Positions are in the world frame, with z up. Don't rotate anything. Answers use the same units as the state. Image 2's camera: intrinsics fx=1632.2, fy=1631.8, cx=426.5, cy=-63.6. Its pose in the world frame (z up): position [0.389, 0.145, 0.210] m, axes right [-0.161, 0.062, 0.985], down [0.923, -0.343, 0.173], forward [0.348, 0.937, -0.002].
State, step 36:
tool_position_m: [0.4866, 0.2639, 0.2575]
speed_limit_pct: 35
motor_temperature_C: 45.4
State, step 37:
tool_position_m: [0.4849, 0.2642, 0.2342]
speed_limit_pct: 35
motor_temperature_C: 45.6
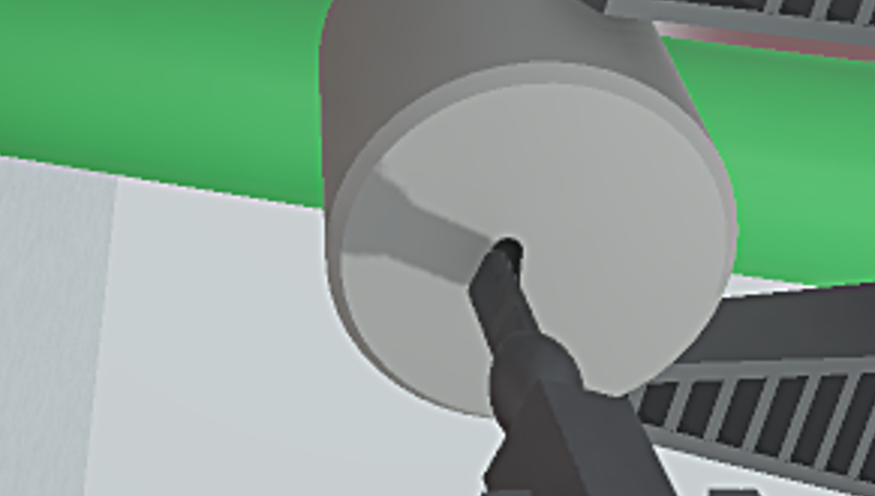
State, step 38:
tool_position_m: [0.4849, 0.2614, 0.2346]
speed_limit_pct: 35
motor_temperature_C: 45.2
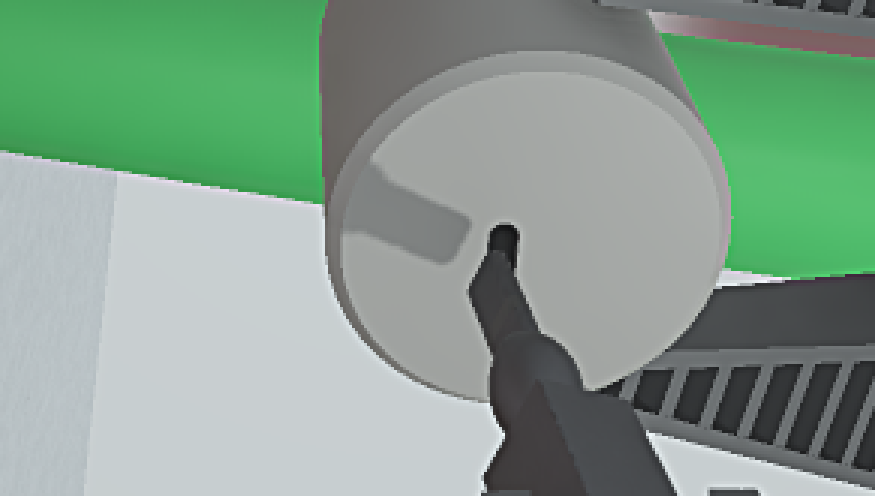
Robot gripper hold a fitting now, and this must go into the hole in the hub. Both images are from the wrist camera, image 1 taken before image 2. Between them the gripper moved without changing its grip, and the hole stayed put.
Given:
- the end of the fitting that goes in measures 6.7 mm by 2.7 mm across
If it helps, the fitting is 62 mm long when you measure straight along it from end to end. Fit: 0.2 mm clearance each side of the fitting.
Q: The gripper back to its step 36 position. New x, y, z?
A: [0.4866, 0.2639, 0.2575]

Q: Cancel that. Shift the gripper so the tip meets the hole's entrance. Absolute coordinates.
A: [0.4849, 0.2662, 0.2362]
